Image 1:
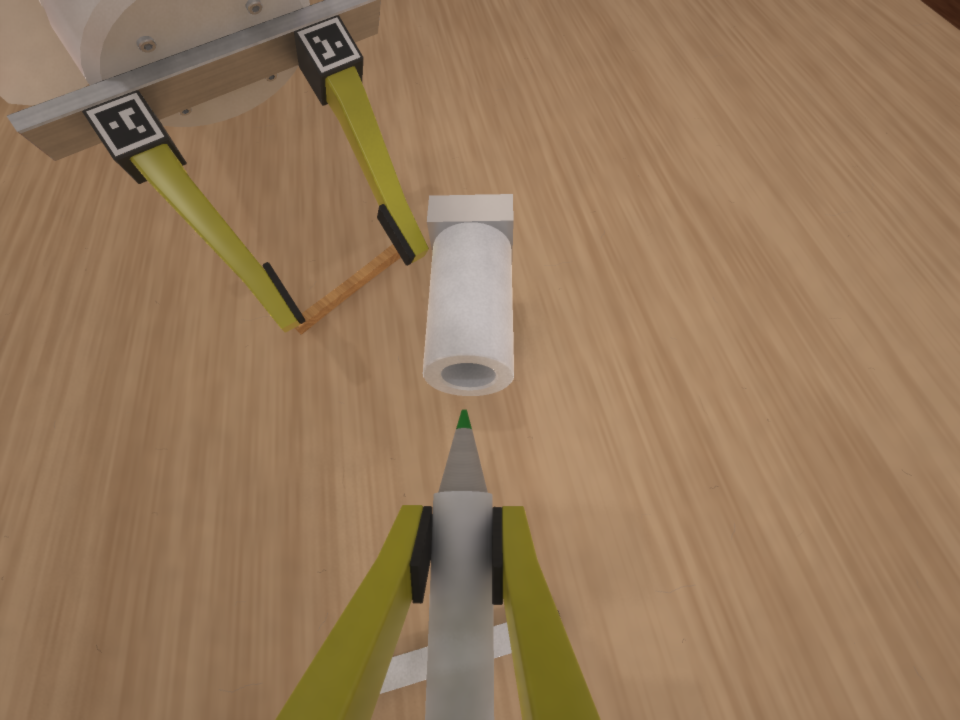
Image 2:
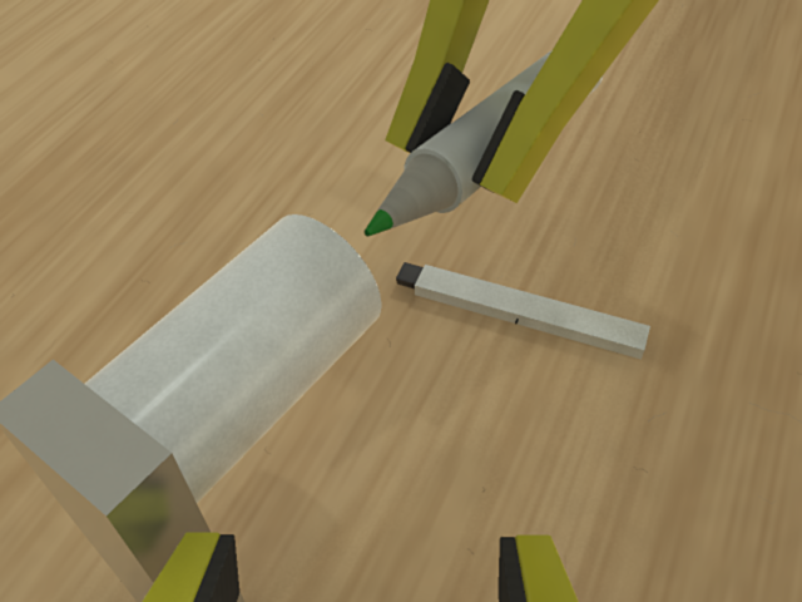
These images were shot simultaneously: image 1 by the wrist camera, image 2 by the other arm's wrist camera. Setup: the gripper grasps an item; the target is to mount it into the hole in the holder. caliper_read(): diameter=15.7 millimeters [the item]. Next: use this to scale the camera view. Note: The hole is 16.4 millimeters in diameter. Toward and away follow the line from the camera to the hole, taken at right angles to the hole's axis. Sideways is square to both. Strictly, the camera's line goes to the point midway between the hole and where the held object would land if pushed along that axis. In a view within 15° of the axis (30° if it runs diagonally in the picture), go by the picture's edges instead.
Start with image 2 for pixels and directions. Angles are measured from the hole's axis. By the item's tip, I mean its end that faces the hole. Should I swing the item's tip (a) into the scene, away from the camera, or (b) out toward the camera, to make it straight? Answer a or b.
a
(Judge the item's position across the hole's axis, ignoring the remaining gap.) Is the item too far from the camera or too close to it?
Too close to the camera, by 1.8 mm.
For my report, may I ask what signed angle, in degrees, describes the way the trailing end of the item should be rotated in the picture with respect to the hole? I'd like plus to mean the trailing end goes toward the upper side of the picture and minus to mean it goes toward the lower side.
+4°
